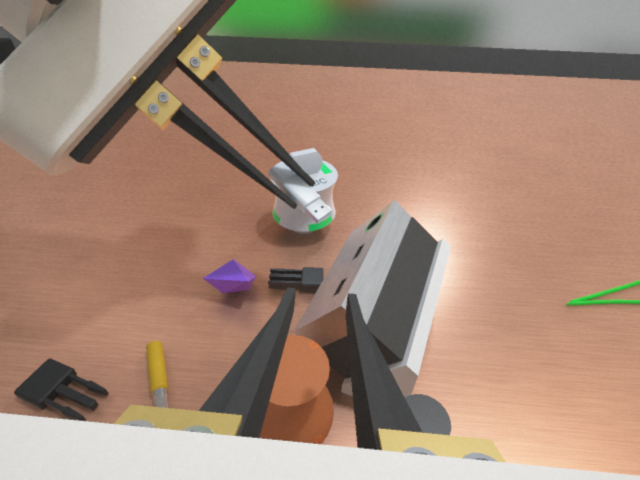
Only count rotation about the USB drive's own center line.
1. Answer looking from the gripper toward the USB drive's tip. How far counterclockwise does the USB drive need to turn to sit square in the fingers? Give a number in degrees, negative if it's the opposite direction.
-22
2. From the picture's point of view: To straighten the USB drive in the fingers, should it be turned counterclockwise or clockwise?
Counterclockwise
